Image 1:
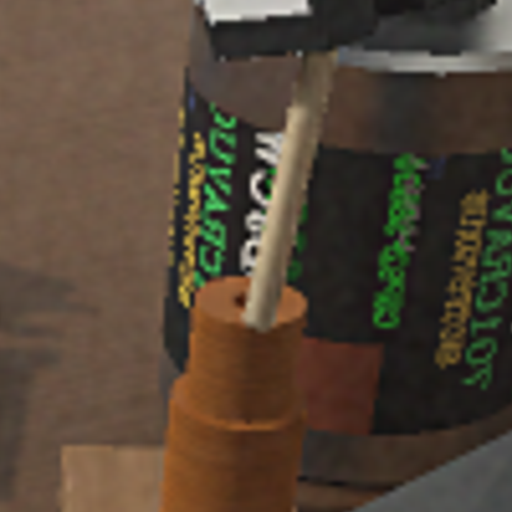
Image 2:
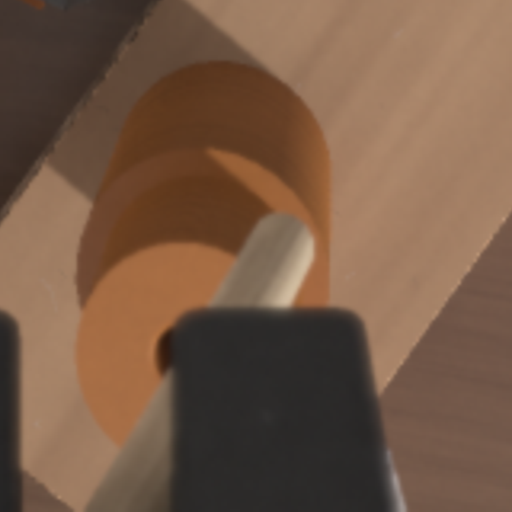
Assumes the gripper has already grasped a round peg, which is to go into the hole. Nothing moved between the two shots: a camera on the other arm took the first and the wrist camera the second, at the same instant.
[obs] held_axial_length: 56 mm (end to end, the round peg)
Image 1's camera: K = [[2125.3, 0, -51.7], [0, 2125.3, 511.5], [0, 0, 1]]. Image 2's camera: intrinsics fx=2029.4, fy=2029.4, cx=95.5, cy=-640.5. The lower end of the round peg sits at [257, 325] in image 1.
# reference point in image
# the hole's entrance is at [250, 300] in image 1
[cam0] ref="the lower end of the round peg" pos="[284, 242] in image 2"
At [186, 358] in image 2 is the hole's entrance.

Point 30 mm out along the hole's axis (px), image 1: [273, 95]
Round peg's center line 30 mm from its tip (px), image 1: [307, 108]
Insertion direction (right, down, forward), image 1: [-0.03, 0.85, 0.53]
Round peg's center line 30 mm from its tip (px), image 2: [182, 426]
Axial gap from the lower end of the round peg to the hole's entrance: 1.7 mm
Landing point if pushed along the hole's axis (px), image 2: [285, 234]
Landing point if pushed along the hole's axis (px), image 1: [256, 336]

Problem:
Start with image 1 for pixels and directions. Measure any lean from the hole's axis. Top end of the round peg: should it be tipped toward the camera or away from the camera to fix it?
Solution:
toward

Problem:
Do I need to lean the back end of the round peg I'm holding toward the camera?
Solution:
Yes.

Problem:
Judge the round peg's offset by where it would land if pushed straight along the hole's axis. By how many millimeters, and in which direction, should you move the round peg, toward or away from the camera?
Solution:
10.9 mm away from the camera

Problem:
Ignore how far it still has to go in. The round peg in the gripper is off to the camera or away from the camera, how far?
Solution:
To the camera, 10.9 mm.

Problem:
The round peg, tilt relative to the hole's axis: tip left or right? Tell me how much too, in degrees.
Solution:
Left, 6°
